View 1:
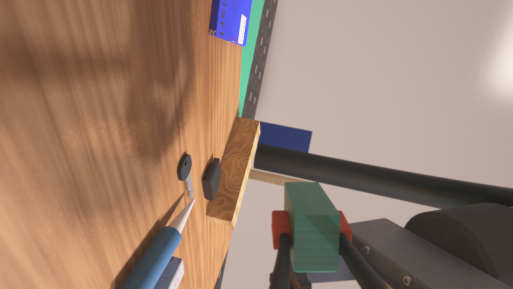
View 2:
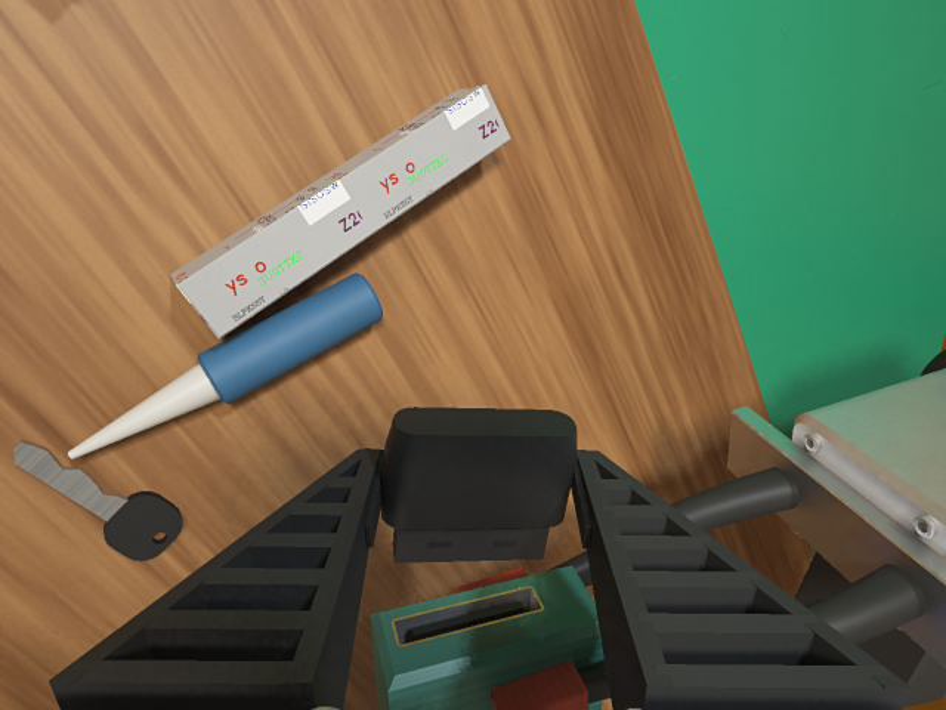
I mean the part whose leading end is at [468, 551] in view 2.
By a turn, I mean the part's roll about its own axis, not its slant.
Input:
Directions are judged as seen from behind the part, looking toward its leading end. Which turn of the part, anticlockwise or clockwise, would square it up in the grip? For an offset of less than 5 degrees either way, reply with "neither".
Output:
clockwise
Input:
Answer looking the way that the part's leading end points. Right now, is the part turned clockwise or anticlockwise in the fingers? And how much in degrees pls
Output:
9.3 degrees anticlockwise
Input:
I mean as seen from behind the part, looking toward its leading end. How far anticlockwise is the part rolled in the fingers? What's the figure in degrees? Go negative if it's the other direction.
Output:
9.3
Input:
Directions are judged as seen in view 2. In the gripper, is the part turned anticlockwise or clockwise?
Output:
anticlockwise
